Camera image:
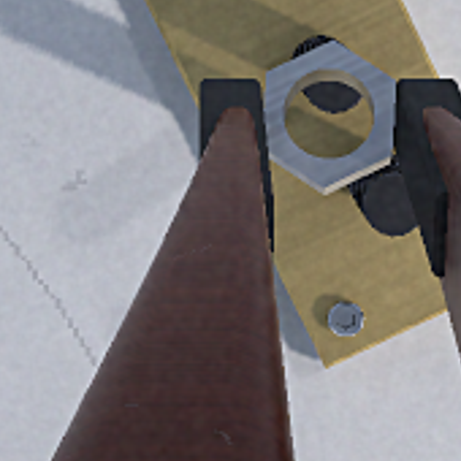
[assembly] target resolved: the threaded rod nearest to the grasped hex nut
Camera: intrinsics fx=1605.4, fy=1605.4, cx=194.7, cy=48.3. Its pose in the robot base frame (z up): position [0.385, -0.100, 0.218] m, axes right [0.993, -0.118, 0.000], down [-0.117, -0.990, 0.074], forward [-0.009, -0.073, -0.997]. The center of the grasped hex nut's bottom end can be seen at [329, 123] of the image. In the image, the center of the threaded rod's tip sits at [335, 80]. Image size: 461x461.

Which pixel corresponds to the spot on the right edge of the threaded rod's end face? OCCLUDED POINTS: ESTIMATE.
[367, 80]

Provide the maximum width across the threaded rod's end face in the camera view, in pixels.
64 px

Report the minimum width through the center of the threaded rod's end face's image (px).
63 px

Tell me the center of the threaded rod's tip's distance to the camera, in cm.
19.2 cm

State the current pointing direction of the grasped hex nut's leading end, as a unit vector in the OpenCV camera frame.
[0.08, 0.20, 0.98]

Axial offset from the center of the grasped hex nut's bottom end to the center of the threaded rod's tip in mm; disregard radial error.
Hard to tell when looking along the axis: about 11 to 31 mm. A side view would settle it.

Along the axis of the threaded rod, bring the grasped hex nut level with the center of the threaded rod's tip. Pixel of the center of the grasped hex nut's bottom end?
[310, 96]

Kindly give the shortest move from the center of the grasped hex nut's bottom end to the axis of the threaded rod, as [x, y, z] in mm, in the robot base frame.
[3.2, 1.5, 0.0]

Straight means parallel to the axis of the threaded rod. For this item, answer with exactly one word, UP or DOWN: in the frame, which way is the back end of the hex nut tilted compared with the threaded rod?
UP

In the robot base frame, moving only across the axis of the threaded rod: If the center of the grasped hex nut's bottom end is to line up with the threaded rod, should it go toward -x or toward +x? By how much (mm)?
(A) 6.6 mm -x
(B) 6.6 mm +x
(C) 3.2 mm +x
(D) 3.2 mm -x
C

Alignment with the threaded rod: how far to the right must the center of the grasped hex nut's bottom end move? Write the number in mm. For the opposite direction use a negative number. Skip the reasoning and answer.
3.0

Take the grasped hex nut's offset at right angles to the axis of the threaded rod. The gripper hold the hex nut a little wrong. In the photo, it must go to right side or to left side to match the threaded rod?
Right side

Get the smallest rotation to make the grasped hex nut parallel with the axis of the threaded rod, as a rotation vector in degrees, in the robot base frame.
[16, 3, 0]

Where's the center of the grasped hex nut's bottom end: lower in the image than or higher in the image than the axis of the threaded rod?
lower

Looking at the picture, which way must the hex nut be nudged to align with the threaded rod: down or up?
Up

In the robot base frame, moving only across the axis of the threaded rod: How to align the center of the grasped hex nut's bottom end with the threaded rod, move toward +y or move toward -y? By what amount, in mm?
+y, 1.5 mm
